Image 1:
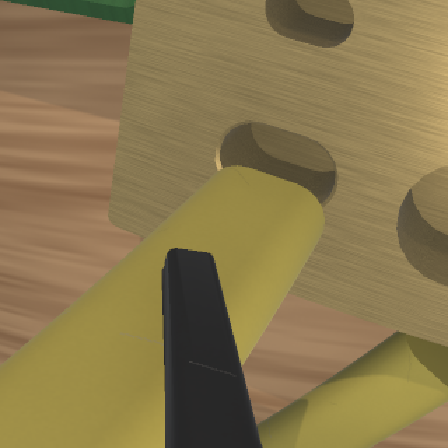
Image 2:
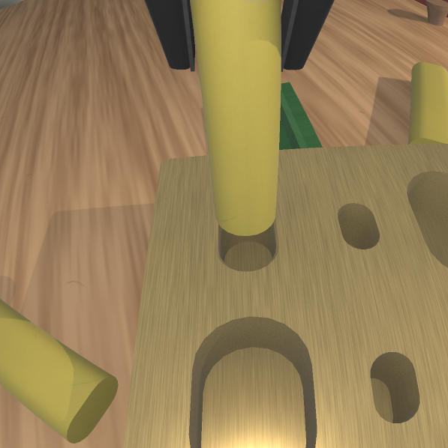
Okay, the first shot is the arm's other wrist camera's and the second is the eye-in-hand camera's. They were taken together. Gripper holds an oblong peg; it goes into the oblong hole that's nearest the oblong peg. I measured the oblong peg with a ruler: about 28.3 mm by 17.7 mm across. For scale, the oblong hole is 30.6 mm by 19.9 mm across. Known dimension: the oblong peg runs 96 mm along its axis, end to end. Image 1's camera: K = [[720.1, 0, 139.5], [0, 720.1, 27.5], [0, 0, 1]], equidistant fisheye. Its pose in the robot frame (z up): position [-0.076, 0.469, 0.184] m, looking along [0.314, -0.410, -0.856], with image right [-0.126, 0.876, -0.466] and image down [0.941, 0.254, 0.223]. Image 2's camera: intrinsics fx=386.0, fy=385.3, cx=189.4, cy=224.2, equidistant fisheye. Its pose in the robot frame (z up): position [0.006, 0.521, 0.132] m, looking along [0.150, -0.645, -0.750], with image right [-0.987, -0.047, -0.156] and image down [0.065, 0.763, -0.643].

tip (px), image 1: [263, 210]
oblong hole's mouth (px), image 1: [275, 168]
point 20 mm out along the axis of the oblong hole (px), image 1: [247, 203]
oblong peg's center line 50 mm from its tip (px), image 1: [163, 330]
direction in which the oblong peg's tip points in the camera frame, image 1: [0.47, -0.19, 0.86]
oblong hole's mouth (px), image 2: [246, 232]
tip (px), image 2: [244, 199]
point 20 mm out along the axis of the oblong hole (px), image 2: [243, 192]
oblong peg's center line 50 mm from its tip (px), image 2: [237, 41]
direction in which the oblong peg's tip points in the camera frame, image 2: [0.12, 0.65, 0.75]
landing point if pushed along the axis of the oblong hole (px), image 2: [247, 242]
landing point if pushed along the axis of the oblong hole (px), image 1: [290, 172]

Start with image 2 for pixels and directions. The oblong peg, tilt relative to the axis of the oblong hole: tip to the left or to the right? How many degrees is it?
left, 2.1 degrees

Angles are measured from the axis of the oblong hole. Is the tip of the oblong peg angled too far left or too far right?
Too far left

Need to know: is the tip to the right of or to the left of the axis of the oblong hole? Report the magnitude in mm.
right, 0.2 mm

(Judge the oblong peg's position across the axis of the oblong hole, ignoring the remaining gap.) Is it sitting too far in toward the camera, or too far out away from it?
Too far in toward the camera

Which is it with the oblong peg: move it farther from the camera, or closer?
Move it farther from the camera, 4.1 mm.

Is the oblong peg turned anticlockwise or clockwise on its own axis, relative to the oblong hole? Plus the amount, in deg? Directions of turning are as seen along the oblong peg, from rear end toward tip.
0.0 degrees

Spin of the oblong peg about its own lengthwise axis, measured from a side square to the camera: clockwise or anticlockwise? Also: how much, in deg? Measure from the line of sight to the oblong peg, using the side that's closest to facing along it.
anticlockwise, 1.8 degrees

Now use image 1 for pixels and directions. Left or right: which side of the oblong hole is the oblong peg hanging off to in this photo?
right

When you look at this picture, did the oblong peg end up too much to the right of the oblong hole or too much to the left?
right
